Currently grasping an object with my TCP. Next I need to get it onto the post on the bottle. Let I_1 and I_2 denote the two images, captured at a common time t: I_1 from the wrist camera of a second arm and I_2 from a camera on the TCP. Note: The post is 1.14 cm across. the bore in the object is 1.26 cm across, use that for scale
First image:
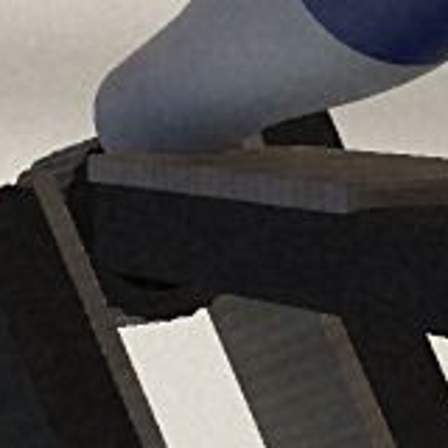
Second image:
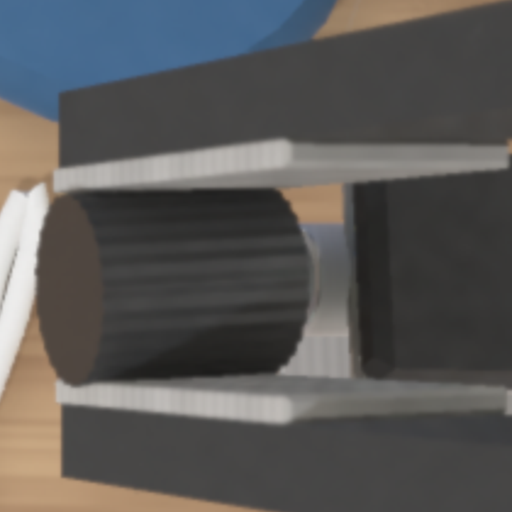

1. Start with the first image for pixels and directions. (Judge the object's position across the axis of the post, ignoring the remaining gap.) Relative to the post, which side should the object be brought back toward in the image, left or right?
Left
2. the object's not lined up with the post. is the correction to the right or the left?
to the left
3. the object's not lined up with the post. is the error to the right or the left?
to the right
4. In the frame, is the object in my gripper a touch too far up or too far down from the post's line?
down
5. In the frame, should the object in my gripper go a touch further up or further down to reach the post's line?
up
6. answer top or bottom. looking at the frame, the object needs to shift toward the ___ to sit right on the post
top
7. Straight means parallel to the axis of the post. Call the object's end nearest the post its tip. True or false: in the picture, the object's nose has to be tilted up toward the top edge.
True
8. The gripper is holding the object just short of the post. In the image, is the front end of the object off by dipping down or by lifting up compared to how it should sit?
down
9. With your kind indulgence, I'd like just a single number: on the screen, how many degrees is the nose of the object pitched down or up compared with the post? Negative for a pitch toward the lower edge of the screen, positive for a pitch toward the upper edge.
-8°
